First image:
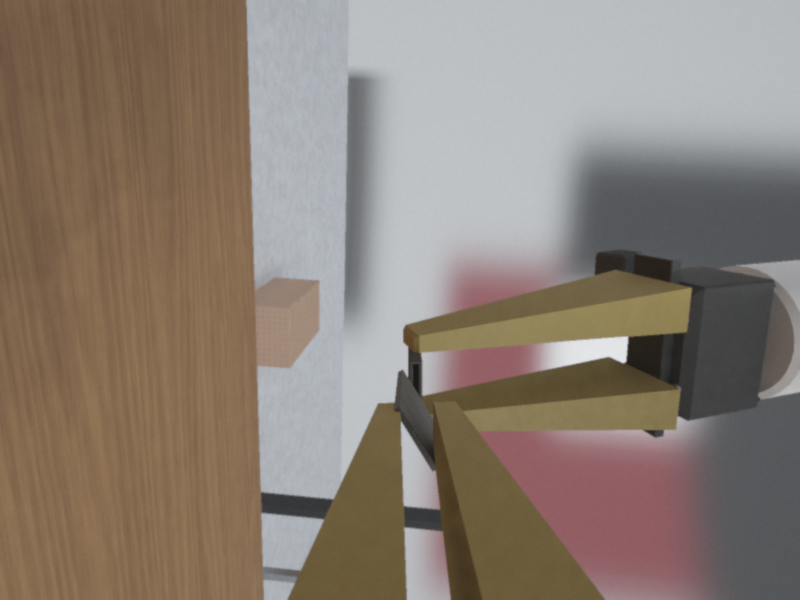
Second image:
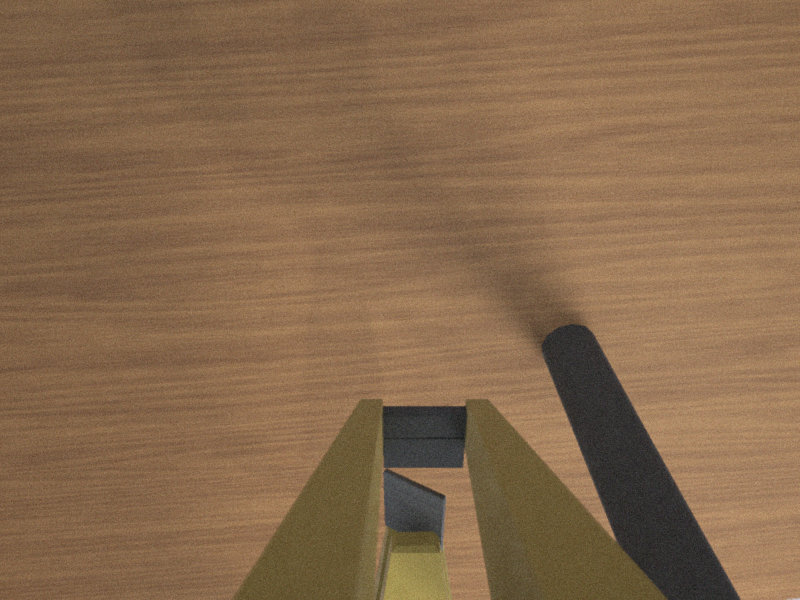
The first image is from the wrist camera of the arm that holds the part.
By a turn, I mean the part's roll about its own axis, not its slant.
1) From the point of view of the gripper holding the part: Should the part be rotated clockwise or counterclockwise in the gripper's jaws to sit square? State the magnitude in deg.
29° clockwise

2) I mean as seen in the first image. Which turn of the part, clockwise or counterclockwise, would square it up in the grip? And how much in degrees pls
29° clockwise

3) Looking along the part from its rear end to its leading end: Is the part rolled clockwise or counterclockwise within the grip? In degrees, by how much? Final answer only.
29° counterclockwise
